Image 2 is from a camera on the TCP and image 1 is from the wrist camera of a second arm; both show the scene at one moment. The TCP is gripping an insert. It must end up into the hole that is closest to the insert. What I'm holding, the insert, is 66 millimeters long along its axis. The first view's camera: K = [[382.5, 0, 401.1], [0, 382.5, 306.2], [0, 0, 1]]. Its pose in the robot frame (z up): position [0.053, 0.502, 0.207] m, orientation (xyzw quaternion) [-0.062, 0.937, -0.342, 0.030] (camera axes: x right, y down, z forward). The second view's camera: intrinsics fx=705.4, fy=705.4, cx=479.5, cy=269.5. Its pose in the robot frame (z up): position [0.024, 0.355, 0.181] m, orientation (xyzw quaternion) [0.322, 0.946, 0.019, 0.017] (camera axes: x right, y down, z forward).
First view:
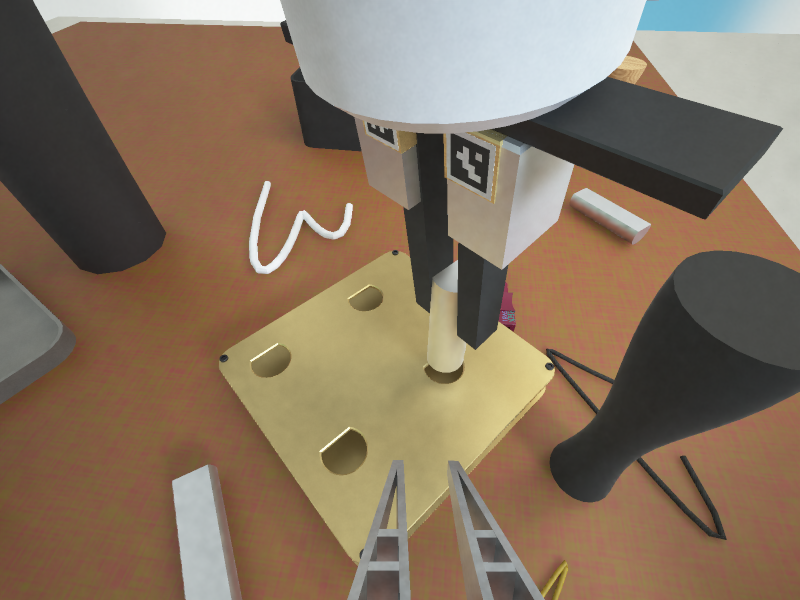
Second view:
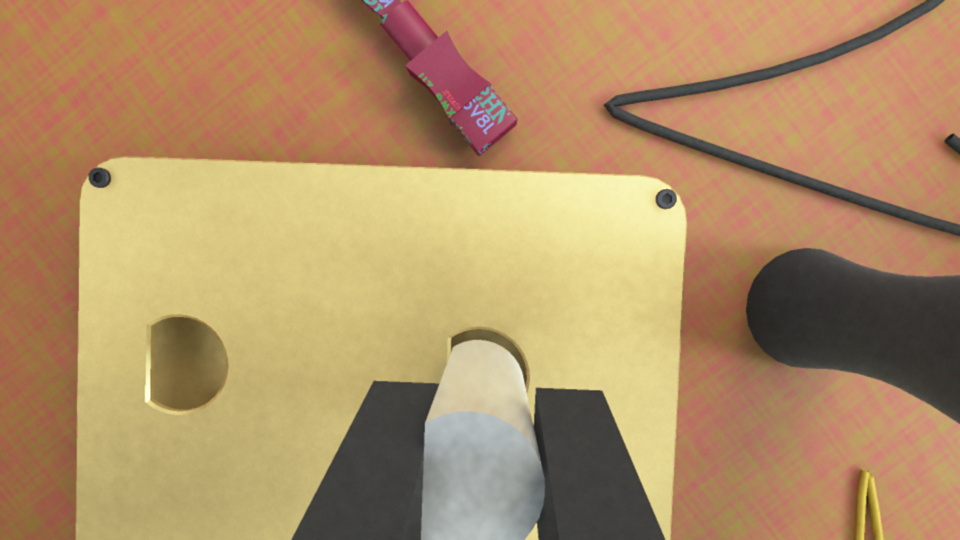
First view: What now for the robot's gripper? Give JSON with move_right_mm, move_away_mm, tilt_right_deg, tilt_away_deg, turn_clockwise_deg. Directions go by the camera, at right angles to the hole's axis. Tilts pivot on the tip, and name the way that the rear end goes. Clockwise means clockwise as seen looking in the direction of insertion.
{"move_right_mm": 0.0, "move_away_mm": 0.0, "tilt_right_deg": 0, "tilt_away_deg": 0, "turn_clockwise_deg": 0}
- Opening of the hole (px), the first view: (443, 365)
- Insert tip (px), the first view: (444, 356)
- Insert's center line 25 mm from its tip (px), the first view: (448, 330)
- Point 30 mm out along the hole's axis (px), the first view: (447, 335)
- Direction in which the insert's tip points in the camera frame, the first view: [0.01, 0.65, 0.76]
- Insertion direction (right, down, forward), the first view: [0.01, 0.65, 0.76]
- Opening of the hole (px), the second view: (478, 377)
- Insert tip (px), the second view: (477, 385)
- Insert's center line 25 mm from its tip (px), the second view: (475, 412)
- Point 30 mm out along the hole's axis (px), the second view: (475, 407)
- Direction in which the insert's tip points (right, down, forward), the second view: [0.02, -0.05, 1.00]
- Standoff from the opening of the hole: 9.5 mm
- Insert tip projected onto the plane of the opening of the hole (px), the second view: (478, 377)
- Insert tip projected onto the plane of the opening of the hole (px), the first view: (443, 365)
